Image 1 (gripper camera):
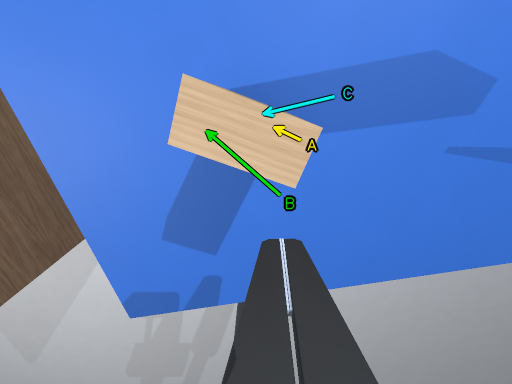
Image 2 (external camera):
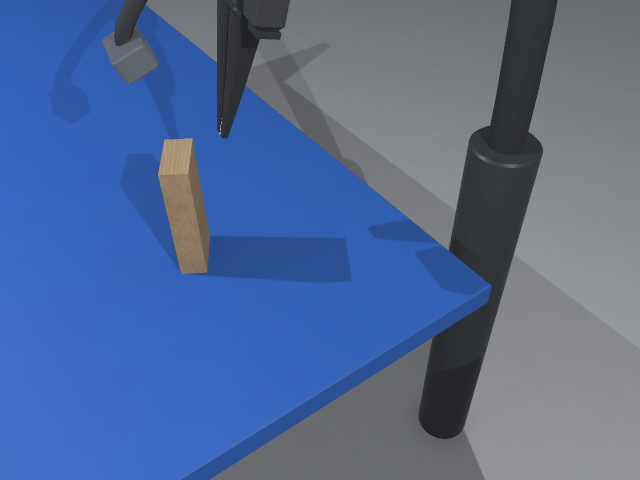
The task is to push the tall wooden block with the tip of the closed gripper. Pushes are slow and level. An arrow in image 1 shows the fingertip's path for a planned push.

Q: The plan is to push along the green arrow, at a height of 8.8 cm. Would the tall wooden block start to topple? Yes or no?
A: Yes
